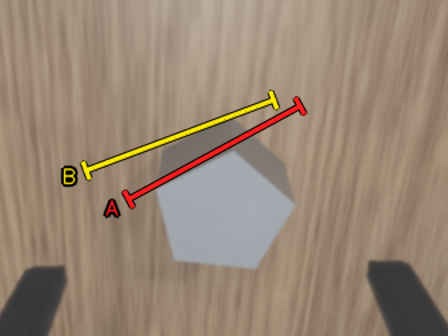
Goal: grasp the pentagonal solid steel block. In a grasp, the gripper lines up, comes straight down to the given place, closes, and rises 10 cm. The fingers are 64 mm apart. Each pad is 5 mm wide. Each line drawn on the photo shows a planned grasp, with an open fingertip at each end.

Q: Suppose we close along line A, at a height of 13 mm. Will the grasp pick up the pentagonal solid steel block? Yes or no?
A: Yes
